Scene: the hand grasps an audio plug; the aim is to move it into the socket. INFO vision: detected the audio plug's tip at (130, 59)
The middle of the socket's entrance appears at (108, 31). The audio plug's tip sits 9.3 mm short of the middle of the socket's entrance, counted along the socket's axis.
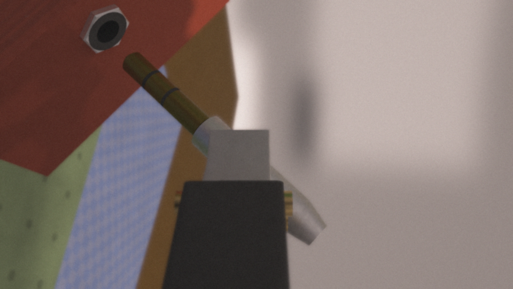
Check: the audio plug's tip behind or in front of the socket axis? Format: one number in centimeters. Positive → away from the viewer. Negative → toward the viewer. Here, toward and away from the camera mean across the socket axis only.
0.25
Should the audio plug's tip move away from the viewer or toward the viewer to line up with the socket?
toward
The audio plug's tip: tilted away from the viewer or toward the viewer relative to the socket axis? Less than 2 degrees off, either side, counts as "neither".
neither
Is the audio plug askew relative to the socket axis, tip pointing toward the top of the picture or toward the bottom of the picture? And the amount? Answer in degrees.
0.8 degrees up
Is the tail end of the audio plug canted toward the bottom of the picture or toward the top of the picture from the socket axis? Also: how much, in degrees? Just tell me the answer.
0.8 degrees down
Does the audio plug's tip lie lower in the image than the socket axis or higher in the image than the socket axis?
lower
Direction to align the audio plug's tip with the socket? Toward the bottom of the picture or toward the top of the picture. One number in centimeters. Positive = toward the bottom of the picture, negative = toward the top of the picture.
-0.17
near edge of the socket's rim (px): (101, 25)
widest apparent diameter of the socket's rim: 26 px
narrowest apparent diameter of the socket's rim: 18 px
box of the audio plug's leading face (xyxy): [123, 53, 136, 66]
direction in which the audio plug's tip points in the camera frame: [-0.72, -0.64, 0.27]
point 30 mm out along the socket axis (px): (183, 98)
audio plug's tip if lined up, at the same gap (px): (130, 51)
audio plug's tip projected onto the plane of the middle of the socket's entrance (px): (108, 40)
